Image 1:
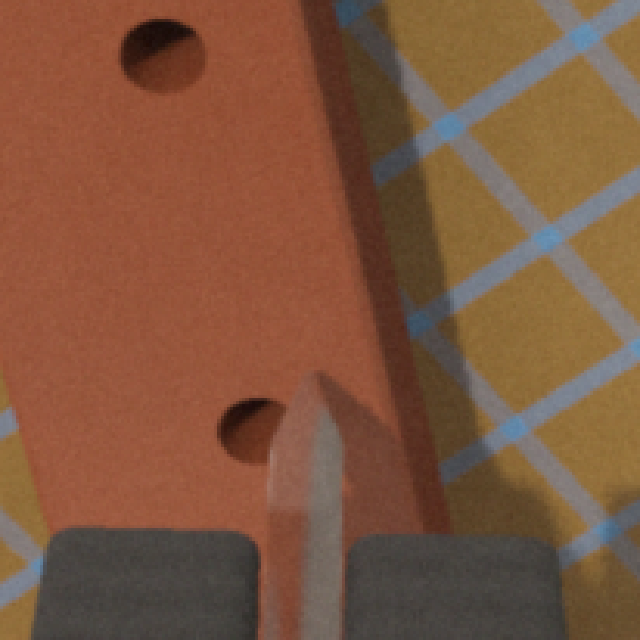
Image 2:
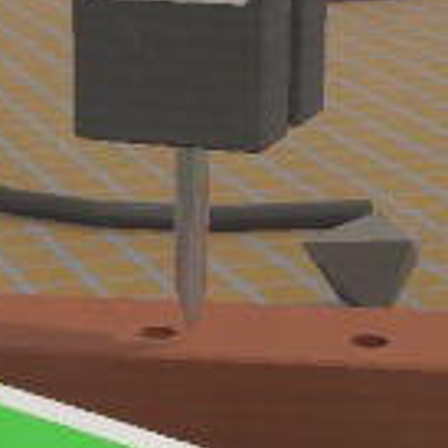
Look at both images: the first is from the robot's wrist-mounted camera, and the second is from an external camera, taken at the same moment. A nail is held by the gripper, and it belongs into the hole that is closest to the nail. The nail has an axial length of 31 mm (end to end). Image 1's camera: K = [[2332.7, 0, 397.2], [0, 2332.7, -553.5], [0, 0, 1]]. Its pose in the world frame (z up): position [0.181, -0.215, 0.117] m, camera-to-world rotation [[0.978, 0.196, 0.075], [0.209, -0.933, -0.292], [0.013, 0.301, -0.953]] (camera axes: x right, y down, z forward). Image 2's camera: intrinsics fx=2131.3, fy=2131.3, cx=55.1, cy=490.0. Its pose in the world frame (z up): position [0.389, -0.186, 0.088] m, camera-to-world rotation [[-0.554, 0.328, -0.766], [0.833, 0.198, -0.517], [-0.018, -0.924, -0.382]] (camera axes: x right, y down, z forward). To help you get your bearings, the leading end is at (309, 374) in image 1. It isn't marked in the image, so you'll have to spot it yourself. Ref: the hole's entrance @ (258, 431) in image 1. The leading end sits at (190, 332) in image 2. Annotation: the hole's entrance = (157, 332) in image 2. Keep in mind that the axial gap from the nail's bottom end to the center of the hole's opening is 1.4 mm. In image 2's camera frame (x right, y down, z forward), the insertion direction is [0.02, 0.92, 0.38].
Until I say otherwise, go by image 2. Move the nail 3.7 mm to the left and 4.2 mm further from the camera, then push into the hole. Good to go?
Yes. It's already straight, so go ahead.
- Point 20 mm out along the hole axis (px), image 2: (157, 156)
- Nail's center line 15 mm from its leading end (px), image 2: (191, 198)
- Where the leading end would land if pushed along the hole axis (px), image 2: (190, 344)
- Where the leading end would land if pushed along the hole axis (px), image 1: (310, 356)
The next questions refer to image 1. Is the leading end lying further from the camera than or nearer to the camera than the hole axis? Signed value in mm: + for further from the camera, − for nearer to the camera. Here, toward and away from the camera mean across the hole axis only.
-5.0
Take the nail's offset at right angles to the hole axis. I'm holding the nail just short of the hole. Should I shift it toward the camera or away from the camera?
I should shift it away from the camera.
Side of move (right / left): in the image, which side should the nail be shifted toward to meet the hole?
Left
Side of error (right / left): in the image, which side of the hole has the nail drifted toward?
Right
